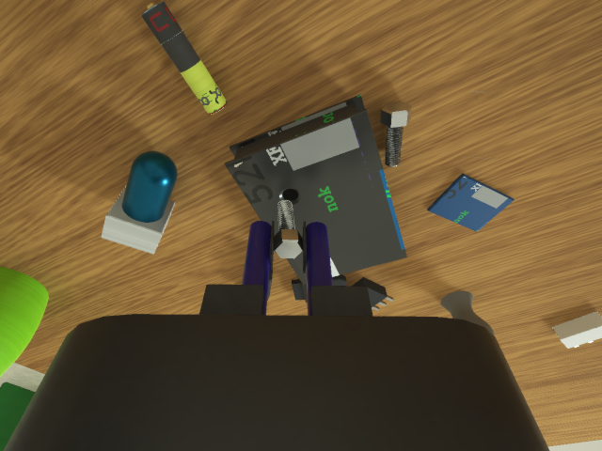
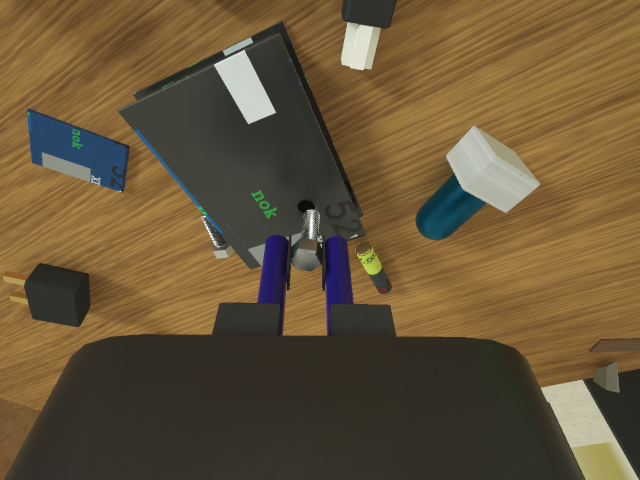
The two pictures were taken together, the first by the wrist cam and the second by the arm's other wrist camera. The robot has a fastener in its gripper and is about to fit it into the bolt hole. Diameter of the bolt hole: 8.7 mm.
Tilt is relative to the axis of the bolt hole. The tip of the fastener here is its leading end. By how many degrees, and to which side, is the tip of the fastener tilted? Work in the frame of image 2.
5° to the right

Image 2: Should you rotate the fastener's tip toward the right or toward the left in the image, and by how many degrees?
Toward the left, 5°

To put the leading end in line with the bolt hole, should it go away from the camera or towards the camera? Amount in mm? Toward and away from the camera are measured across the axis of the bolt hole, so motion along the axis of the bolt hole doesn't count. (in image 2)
away, 0.8 mm

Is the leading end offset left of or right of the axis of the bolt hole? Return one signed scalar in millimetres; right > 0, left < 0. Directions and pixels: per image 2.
+2.9

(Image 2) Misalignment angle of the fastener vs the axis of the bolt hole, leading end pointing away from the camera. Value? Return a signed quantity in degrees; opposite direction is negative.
+2
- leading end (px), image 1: [284, 205]
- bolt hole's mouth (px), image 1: [290, 196]
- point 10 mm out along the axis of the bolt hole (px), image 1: [290, 208]
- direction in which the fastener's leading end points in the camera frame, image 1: [-0.09, -0.70, 0.71]
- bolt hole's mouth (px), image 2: [306, 208]
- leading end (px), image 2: [311, 215]
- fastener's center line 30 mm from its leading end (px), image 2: [306, 260]
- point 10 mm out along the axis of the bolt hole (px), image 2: [305, 221]
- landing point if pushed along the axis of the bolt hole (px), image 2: [312, 207]
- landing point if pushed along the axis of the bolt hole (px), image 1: [285, 197]

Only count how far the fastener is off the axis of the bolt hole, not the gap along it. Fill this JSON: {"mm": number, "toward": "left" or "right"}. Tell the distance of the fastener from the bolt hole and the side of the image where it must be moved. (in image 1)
{"mm": 2.8, "toward": "right"}

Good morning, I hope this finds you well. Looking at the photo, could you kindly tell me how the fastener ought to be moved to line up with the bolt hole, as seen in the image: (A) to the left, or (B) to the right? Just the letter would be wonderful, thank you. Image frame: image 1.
B

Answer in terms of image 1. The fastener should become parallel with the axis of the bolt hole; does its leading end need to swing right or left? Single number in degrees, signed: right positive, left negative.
+5

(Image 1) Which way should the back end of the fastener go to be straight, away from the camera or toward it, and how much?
Toward the camera, 2 degrees.

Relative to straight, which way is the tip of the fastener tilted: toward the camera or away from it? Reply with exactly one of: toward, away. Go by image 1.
toward
